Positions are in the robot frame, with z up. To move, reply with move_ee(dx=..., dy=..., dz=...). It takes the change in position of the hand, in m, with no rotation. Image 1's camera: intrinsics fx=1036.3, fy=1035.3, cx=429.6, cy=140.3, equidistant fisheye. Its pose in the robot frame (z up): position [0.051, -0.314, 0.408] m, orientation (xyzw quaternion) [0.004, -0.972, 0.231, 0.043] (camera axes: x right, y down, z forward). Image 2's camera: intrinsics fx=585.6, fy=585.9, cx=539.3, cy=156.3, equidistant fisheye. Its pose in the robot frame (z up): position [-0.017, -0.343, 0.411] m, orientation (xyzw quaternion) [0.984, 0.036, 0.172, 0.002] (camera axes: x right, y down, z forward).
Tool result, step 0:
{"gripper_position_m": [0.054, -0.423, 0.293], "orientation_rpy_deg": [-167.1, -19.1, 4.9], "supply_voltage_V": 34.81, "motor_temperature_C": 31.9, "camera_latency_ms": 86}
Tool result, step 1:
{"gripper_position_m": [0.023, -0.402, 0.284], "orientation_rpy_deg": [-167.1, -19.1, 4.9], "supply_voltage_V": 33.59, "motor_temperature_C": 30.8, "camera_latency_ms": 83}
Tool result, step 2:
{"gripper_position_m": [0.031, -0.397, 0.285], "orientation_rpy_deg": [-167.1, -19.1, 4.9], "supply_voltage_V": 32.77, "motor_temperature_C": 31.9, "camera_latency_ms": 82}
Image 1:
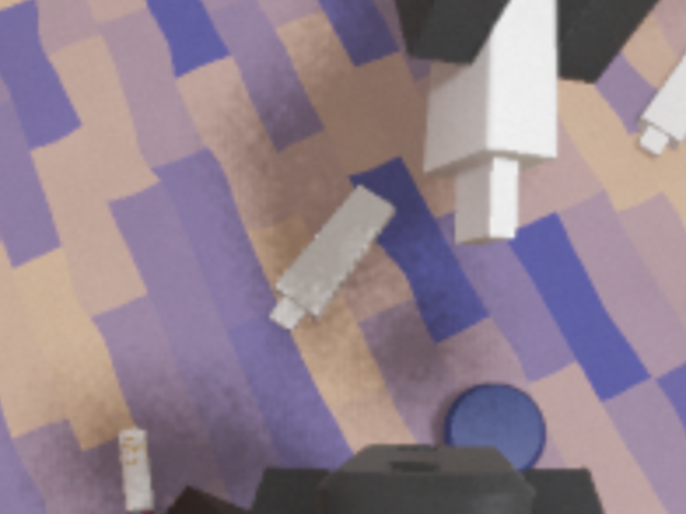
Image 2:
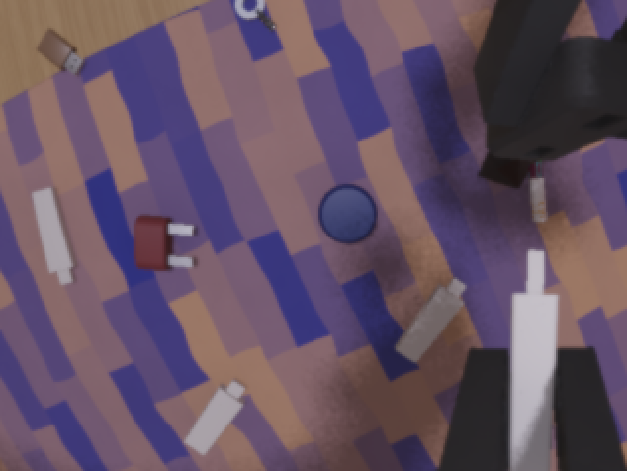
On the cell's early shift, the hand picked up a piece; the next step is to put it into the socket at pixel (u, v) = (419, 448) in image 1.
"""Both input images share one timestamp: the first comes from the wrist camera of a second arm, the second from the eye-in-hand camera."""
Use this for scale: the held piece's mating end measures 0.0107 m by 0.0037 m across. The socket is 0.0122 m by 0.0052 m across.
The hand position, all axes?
[0.031, -0.397, 0.285]

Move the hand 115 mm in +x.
move_ee(dx=0.115, dy=0.000, dz=0.000)

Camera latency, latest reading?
82 ms

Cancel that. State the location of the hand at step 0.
[0.054, -0.423, 0.293]
